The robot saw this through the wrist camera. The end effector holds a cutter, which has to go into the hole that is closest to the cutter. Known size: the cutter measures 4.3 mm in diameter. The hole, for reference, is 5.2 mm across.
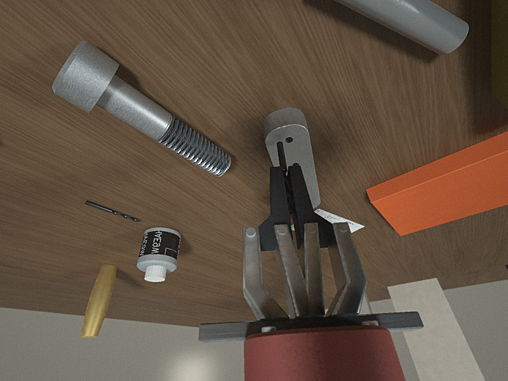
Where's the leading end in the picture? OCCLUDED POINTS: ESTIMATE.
(279, 143)
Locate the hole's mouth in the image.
(289, 140)
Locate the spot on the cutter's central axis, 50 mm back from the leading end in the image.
(289, 206)
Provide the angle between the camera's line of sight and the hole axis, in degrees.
44°
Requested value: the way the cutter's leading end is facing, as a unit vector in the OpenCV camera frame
[-0.05, -0.81, 0.58]
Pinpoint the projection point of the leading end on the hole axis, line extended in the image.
(289, 142)
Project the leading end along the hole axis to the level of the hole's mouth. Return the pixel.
(279, 140)
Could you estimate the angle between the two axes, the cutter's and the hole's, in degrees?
0°
